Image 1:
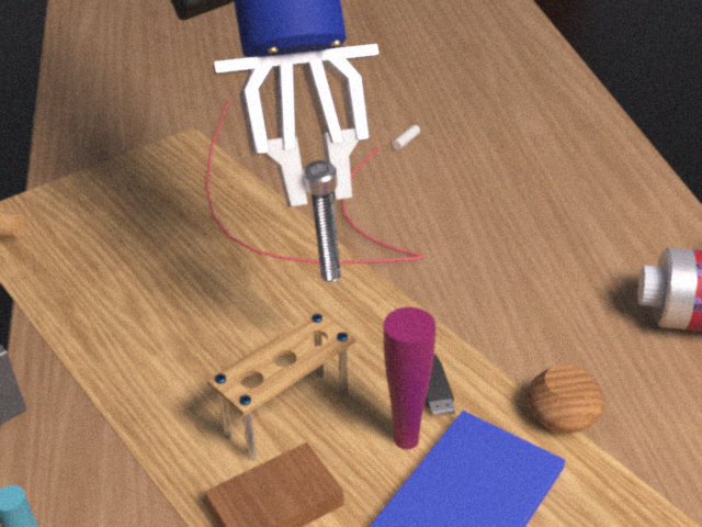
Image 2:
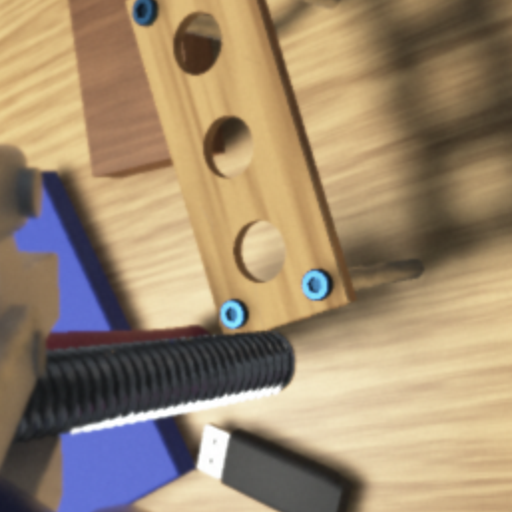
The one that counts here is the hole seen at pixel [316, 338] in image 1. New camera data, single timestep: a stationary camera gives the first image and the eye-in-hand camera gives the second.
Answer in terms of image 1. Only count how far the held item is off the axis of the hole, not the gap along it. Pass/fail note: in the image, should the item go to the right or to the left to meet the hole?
To the left
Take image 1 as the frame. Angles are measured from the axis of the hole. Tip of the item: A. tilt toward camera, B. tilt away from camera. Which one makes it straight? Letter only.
A
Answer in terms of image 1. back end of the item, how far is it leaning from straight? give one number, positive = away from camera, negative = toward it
-3°
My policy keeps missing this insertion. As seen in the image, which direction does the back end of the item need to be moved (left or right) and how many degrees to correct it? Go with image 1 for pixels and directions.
Right, 3 degrees
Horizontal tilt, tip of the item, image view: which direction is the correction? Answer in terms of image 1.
Left
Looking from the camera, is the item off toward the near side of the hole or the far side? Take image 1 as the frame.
Far side
